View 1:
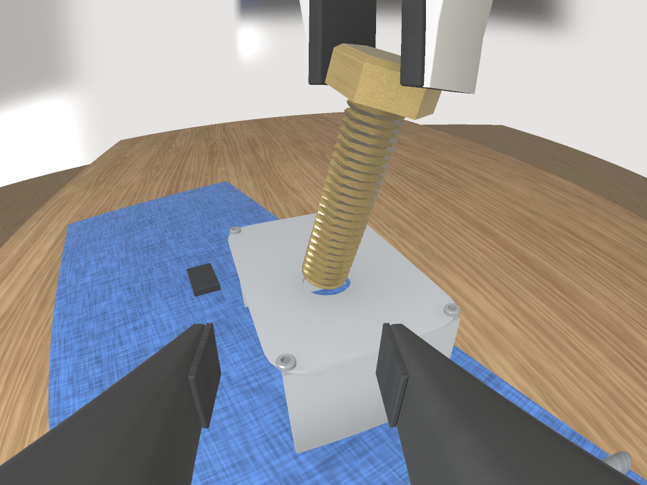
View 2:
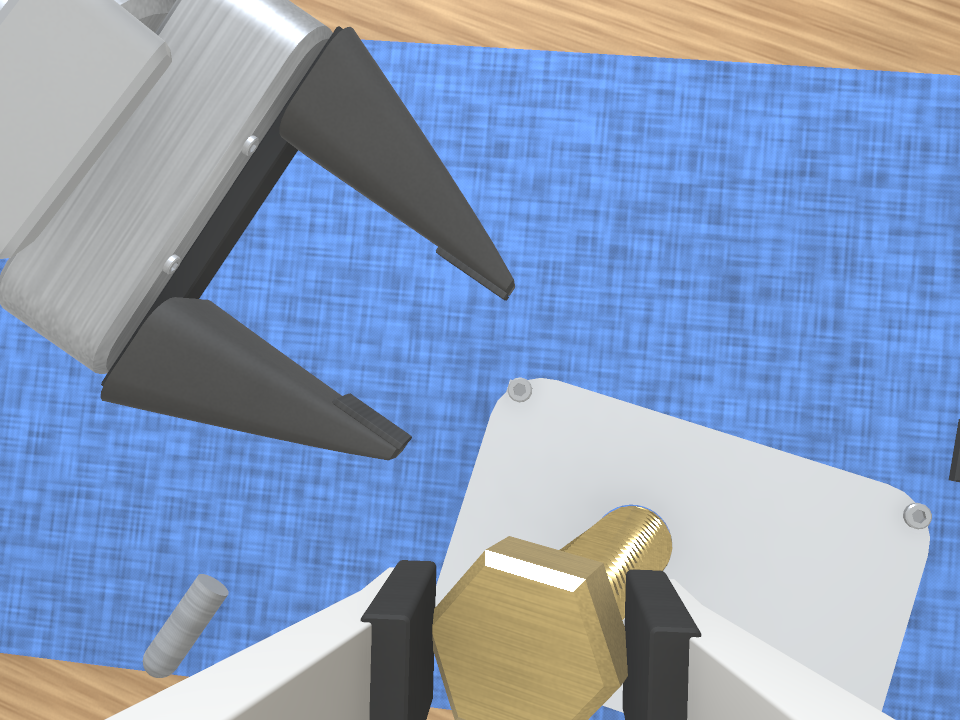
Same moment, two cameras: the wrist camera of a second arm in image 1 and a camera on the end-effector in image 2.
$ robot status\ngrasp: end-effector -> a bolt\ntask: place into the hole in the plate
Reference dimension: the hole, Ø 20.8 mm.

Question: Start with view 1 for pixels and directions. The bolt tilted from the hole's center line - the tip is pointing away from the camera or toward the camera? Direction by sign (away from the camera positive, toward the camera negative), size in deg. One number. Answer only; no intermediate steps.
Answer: +11
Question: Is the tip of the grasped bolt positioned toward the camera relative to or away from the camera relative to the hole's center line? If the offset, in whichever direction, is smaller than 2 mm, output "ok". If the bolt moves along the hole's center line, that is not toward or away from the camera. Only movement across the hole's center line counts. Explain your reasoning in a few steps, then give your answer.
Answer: Tip at [323, 273], hole at [326, 281]
Gap along the axis ≈ 3.9 mm
Pushed straight in, it lands at [324, 281]
Its miss has a component of 0.3 px toward the camera
Scale that way ≈ 1.3 px/mm
Offset = 0.3 / 1.3 = 0.2 mm
Answer: ok
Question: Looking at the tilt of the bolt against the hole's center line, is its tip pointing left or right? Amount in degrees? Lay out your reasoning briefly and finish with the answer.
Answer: Tip at [323, 273]
50 mm back along its center line: [357, 170]
If it were straight, that would be at [320, 157]
The difference has a component of 36.0 px right
At about 2.82 px/mm, that's 36.0 / 2.82 = 12.8 mm
Its tail end leans asin(12.8 / 50) = 15° that way, so its tip points left
Answer: Left, 15°
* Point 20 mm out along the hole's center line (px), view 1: [325, 239]
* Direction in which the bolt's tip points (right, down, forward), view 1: [-0.23, 0.76, 0.60]
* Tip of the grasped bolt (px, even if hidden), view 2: [635, 542]
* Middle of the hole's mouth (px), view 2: [632, 544]
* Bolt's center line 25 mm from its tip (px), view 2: [611, 565]
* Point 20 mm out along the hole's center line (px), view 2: [638, 555]
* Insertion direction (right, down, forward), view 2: [0.09, 0.07, 0.99]
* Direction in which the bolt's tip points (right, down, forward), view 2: [0.38, -0.03, 0.93]
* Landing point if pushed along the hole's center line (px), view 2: [633, 540]
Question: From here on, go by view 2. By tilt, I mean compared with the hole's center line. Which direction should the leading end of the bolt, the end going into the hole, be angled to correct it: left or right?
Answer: left
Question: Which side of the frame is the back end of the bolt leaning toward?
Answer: Left
